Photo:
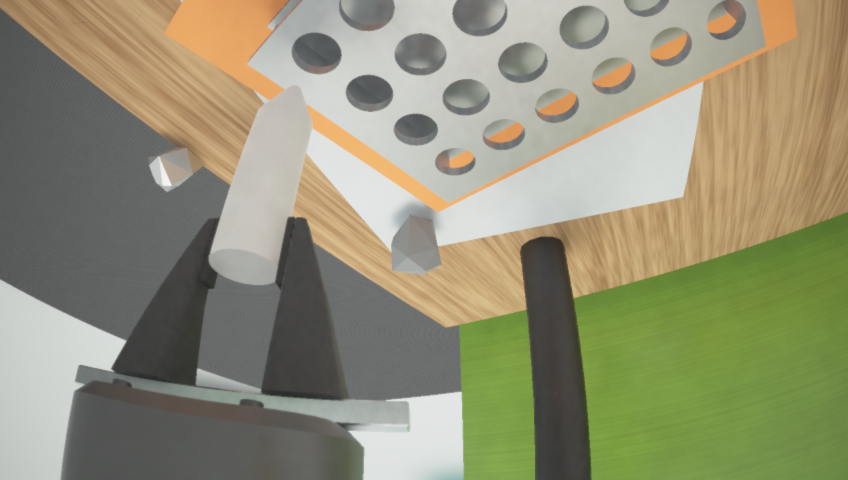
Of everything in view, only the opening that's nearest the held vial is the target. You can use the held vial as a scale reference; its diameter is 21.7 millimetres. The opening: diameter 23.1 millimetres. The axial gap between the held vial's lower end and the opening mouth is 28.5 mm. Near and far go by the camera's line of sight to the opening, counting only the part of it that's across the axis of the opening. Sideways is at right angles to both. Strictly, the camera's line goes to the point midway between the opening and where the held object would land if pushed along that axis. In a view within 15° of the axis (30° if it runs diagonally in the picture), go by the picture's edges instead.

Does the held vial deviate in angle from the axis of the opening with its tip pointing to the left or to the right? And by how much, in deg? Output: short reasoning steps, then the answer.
Tip at (294, 90)
50 mm back along its center line: (264, 186)
If it were straight, that would be at (264, 186)
The difference has a component of 0.0 px to the left
At about 3.01 px/mm, that's 0.0 / 3.01 = 0.0 mm
Its back end leans asin(0.0 / 50) = 0° that way
=> 0°
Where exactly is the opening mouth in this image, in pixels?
(316, 54)
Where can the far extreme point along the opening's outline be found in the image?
(309, 72)
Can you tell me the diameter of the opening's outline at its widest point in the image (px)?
50
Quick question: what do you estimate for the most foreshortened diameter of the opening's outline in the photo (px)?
41
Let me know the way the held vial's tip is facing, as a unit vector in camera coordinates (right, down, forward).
[0.00, -0.85, 0.53]
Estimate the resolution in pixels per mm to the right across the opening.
2.2
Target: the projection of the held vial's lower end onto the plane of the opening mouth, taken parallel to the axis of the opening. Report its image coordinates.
(308, 52)
